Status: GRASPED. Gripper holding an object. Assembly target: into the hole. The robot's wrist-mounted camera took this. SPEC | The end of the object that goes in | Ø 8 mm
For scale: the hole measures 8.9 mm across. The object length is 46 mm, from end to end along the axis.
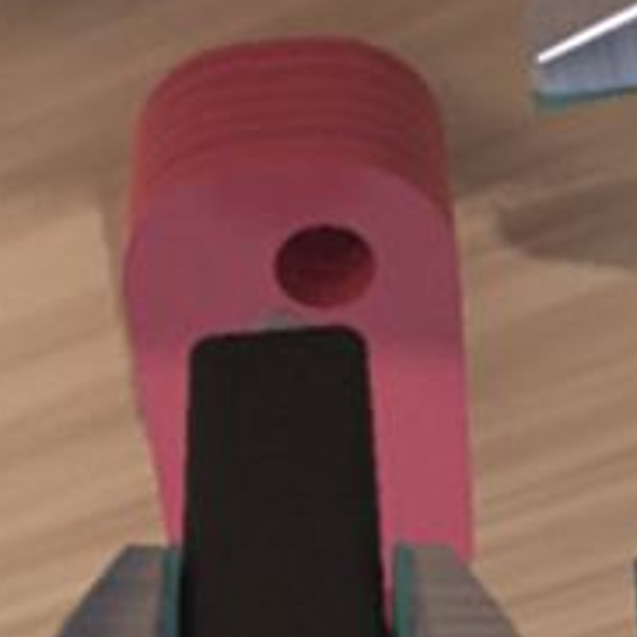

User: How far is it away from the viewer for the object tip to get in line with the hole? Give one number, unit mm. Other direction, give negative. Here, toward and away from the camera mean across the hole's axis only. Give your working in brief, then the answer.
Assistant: Leading end at [281, 328], hole at [324, 267]
Gap along the axis ≈ 9.0 mm
Pushed straight in, it lands at [281, 265]
Its miss has a component of 2.3 px toward the viewer
Scale that way ≈ 9.53 px/mm
Offset = 2.3 / 9.53 = 0.2 mm
Answer: 0.2
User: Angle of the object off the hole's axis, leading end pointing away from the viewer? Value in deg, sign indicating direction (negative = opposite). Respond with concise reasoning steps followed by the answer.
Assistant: Leading end at [281, 328]
30 mm back along its center line: [285, 579]
If it were straight, that would be at [281, 575]
The difference has a component of 4.3 px away from the viewer
At about 9.99 px/mm, that's 4.3 / 9.99 = 0.4 mm
Its back end leans asin(0.4 / 30) = 1° that way, so its leading end points toward the viewer
Answer: -1
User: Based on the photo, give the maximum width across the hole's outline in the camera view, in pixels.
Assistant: 103
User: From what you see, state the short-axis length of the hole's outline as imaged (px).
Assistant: 84
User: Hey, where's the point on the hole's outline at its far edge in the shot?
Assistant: [325, 309]
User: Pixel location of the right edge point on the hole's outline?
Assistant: [376, 266]
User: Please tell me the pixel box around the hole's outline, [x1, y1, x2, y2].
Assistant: [273, 224, 376, 309]
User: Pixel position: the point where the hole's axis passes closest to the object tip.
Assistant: [326, 330]
